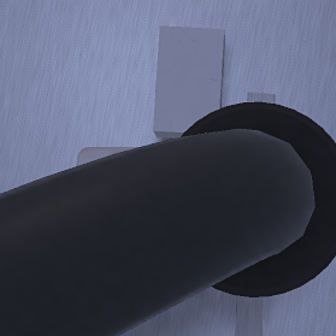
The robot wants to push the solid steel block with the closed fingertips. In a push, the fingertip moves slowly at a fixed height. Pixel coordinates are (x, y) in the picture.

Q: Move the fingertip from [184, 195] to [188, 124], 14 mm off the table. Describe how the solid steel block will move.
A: It slides along with almost no turn.
